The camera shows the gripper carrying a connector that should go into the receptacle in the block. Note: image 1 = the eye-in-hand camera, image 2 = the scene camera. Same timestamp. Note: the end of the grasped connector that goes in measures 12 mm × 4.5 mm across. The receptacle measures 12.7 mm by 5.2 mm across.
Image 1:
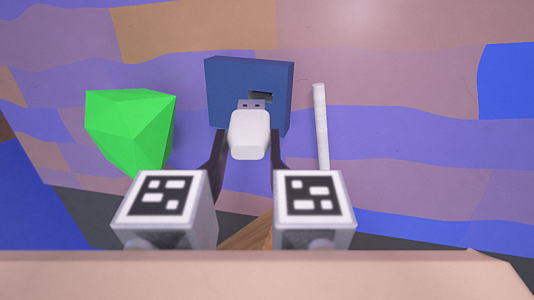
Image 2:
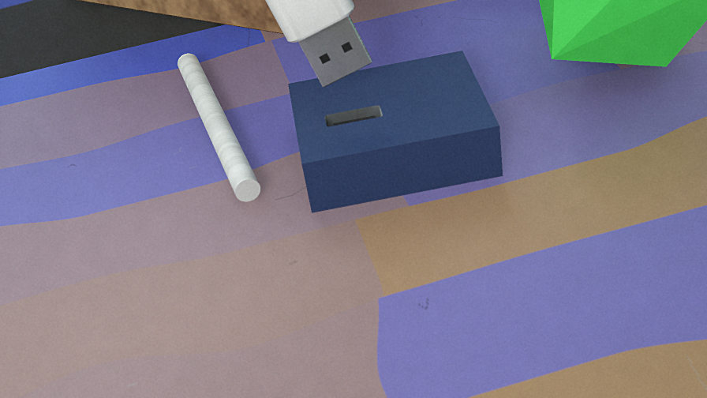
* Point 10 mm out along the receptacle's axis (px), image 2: (346, 76)
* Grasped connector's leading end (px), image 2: (347, 72)
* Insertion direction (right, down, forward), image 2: [0.14, 0.80, 0.58]
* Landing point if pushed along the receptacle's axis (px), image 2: (354, 115)
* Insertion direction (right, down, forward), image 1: [0.30, -0.46, 0.84]
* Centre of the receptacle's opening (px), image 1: (260, 96)
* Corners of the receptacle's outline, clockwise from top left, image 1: (247, 90), (272, 92), (272, 103), (248, 100)
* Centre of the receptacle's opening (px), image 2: (353, 115)
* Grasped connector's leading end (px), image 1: (251, 103)
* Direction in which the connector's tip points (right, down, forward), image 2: [0.45, 0.80, 0.40]
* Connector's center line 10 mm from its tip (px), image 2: (326, 32)

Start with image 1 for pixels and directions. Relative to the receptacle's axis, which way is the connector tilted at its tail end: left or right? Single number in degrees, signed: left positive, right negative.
-17

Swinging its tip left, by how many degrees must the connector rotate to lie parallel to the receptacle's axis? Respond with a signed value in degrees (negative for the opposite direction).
-17
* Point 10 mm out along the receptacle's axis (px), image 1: (253, 102)

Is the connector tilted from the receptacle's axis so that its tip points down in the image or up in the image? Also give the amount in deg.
11 deg up

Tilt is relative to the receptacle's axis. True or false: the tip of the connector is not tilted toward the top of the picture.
False

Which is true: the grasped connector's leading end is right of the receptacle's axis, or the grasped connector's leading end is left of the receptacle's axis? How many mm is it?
0.2 mm left
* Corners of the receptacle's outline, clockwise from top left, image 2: (324, 115), (379, 104), (383, 116), (326, 127)
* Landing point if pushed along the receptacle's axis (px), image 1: (259, 96)
